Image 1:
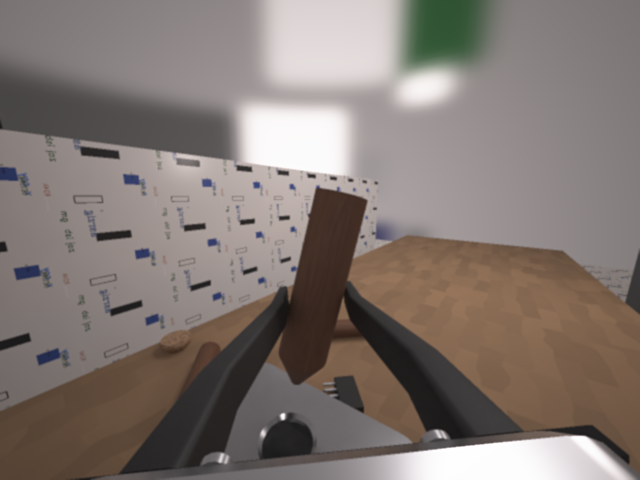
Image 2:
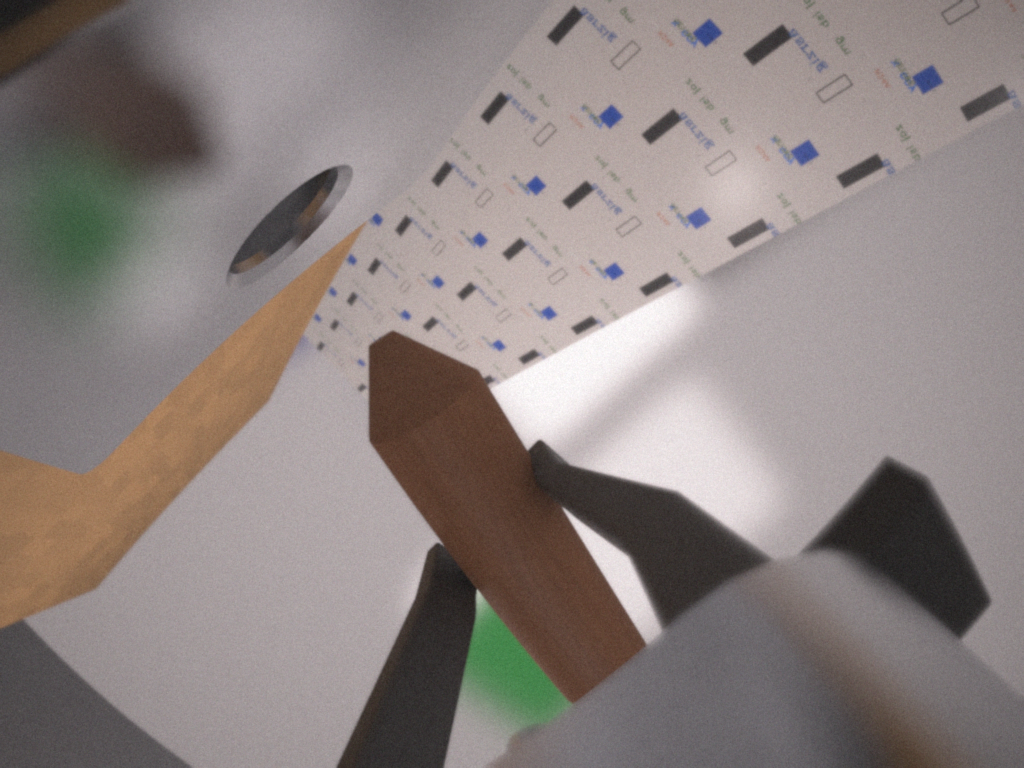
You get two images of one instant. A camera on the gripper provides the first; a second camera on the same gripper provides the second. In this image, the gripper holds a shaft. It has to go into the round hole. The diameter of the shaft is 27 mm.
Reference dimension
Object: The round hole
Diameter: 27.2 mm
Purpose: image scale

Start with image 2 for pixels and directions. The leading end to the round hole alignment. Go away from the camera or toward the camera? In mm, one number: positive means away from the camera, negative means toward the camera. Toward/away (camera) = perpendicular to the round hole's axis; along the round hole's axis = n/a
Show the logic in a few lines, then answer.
Image 2: leading end at (380, 338), round hole at (290, 227)
Image 1: leading end at (296, 381), round hole at (287, 439)
Let g be the gap along the axis, d the offset away from image 2's camera, and s the offset downward in image 2
s ≈ 2.2 mm
In image 2 it looks 28.4 mm out along the axis: 0.96 g + 0.27 d = 28.4
In image 1 it looks 24.2 mm out along the axis: 0.62 g + 0.74 d - 0.25 s = 24.2
Solving: g = 26.4 mm, d = 11.3 mm
Answer: -11.3

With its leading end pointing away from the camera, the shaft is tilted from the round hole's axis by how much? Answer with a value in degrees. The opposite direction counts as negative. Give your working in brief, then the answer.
If it were straight, the shaft would be seen about 89° from end-on
It's seen about 95° from end-on
Its rear end leans 95 - 89 = 6° away from the camera, so its leading end points toward the camera
Answer: -6

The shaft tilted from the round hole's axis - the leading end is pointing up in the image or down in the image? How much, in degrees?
Up, 12°
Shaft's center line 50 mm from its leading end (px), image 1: (316, 297)
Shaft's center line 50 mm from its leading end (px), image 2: (504, 526)
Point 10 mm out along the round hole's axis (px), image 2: (326, 265)
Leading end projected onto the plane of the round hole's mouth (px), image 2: (292, 246)
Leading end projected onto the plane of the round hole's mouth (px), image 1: (297, 420)
